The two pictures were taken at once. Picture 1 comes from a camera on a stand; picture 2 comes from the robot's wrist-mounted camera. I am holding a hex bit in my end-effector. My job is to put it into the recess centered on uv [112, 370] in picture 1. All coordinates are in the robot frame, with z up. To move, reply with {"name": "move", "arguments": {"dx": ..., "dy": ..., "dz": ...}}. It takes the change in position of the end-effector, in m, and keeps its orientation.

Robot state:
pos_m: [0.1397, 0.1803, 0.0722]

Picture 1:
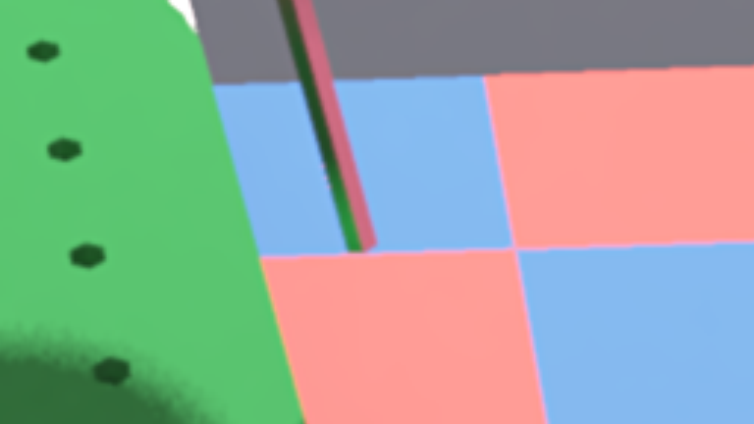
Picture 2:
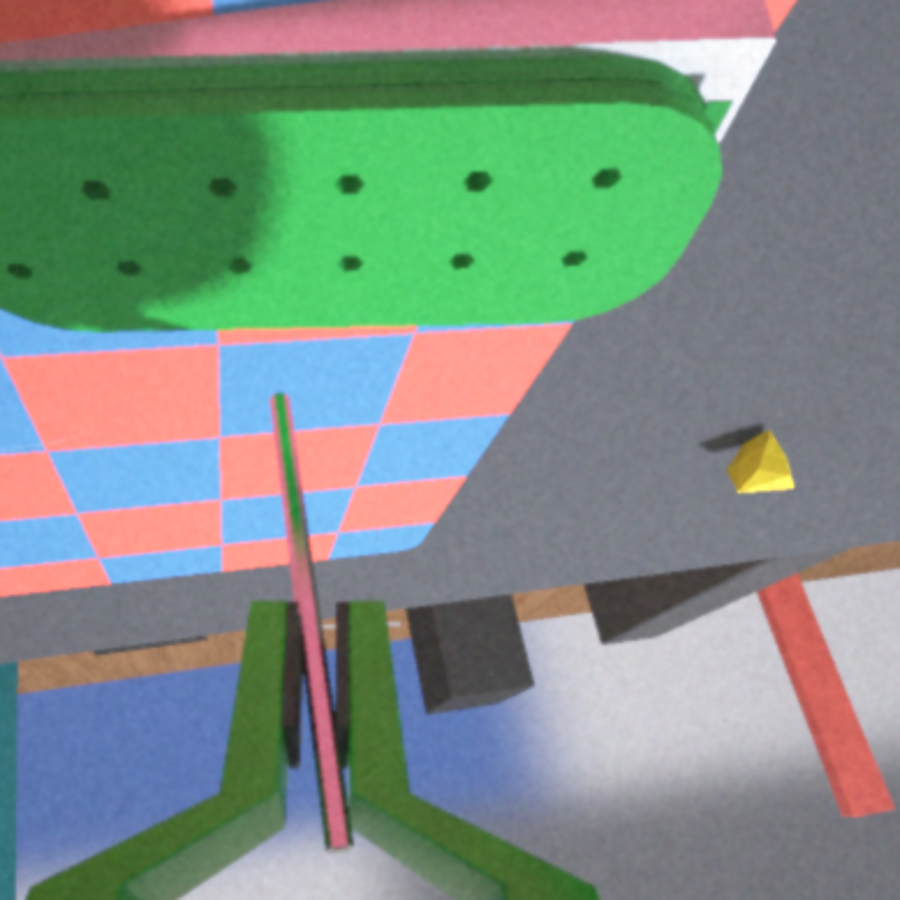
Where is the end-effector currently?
[0.1397, 0.1803, 0.0722]
